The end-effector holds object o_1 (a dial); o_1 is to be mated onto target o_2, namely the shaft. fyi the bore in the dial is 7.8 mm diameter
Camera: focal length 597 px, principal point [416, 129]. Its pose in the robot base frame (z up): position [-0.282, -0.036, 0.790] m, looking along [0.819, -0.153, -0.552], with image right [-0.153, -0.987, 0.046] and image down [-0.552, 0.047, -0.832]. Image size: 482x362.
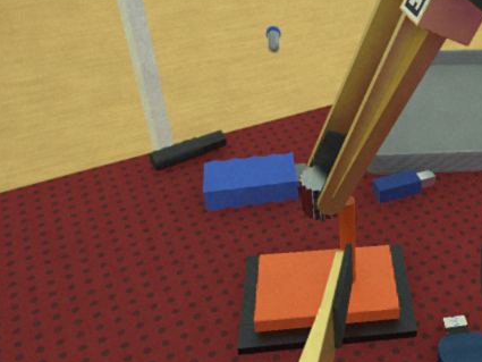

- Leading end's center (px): [321, 206]
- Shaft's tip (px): [346, 200]
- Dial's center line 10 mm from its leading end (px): [320, 190]
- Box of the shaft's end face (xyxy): [338, 195, 354, 205]
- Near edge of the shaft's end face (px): [347, 205]
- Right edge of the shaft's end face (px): [354, 199]
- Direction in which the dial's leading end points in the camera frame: [-0.05, 0.80, 0.59]
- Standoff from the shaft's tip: 1.4 mm
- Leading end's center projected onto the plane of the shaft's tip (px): [321, 209]
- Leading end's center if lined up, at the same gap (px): [346, 198]
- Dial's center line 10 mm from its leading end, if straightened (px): [320, 189]

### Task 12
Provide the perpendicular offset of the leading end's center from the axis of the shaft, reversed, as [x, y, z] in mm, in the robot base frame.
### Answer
[5.0, -11.7, 0.0]

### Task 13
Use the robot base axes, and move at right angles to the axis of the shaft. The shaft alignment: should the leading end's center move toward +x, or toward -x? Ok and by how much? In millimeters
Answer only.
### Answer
5.0 mm +x

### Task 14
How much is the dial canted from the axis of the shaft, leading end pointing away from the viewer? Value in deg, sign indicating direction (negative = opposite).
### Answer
3

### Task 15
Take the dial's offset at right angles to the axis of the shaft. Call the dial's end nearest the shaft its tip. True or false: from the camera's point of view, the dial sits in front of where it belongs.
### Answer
True

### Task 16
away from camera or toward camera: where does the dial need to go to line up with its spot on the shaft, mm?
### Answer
away from camera, 5.2 mm

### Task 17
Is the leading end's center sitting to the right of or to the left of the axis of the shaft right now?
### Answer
Left

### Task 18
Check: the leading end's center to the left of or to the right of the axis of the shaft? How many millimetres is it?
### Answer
11.6 mm left

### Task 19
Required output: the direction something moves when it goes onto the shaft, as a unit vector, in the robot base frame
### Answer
[0.00, 0.00, -1.00]

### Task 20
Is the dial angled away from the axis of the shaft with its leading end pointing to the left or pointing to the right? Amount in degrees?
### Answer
0 degrees
